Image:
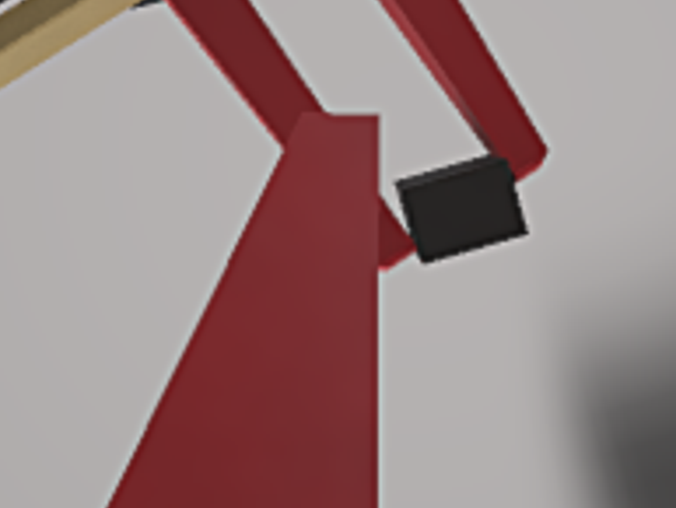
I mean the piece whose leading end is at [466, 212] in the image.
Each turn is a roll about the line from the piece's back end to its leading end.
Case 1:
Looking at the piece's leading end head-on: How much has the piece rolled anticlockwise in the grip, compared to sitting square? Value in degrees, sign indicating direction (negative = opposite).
-17.5

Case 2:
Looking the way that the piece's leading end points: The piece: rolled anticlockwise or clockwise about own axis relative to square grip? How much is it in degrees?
anticlockwise, 17.5°

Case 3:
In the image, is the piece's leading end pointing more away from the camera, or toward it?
toward
